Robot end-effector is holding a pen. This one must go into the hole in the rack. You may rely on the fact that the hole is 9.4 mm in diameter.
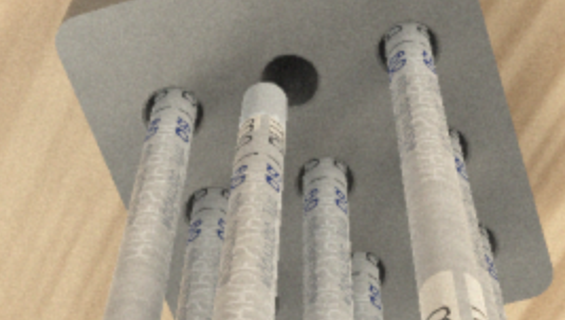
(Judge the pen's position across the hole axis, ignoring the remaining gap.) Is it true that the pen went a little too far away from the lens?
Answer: Yes
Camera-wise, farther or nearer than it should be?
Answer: Farther
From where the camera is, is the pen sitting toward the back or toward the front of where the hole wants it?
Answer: back
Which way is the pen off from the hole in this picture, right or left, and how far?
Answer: Left, 3.7 mm
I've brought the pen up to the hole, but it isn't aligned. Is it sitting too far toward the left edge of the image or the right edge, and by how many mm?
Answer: The left edge, 3.7 mm
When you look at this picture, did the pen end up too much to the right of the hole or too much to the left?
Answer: left
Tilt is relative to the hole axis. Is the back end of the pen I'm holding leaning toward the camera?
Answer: Yes.
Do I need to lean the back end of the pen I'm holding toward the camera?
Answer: No.
